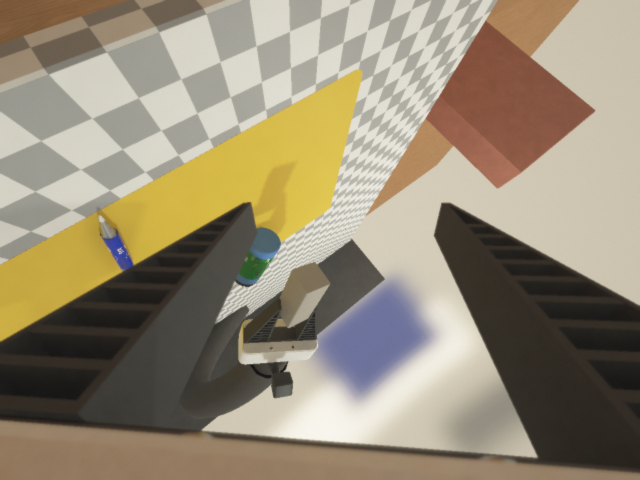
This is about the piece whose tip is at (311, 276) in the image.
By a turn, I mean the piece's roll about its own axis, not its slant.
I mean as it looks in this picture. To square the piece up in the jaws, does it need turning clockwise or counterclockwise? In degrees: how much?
Clockwise, 24°
